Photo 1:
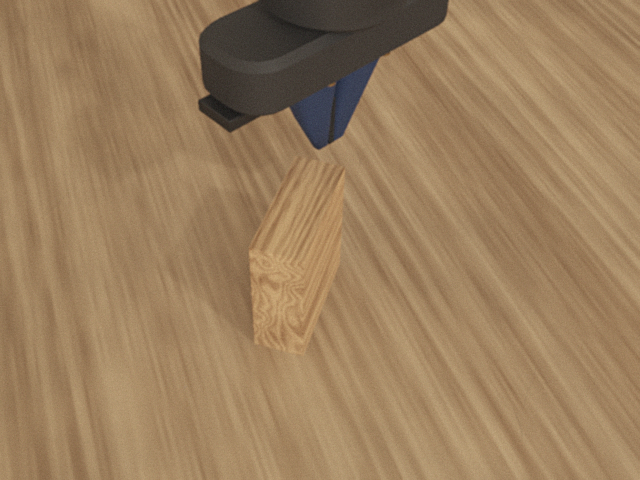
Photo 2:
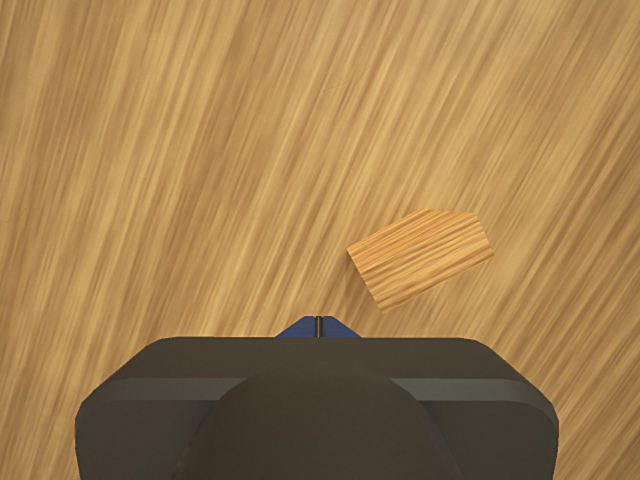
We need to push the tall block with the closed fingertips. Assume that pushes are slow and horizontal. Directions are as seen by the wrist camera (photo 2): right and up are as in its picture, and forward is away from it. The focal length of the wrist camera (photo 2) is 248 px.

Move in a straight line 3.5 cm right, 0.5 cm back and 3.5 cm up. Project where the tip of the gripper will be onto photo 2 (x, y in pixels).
[384, 257]

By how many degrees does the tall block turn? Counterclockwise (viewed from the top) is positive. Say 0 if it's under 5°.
-6
